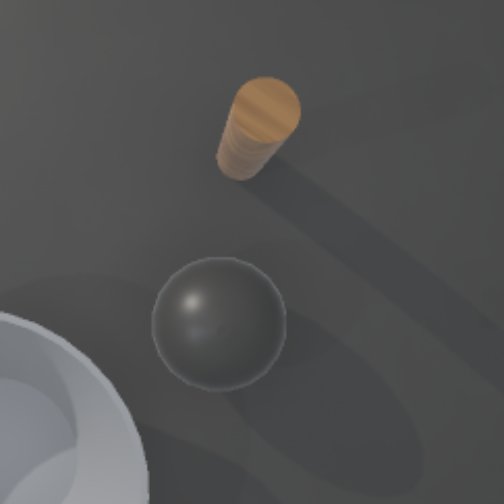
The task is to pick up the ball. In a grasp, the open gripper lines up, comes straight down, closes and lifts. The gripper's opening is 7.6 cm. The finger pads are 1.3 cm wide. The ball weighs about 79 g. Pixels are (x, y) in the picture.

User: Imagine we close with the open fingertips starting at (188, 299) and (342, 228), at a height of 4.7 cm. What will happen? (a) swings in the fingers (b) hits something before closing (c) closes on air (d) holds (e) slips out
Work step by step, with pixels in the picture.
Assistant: Way in: a finger hits the ball at (194, 315).
Answer: b
